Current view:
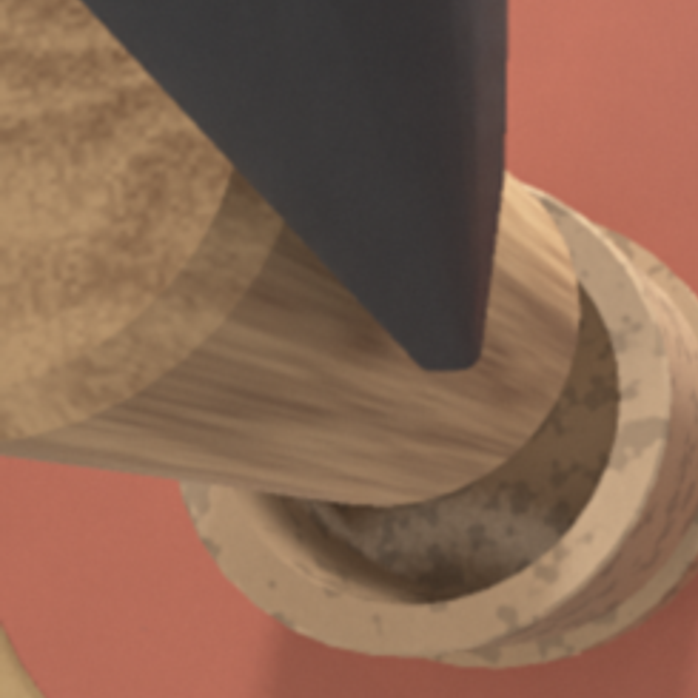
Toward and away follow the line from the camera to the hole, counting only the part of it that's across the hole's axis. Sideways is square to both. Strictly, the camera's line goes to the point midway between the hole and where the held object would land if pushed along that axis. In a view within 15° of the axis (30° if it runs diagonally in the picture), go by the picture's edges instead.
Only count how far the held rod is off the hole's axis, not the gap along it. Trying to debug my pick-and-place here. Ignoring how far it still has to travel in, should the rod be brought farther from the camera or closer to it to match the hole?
Closer

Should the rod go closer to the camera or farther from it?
Closer

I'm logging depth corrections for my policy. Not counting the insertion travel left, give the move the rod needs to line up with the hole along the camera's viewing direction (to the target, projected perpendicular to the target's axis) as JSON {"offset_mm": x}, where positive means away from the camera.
{"offset_mm": -2.2}

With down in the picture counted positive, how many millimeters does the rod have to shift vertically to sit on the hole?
5.6 mm
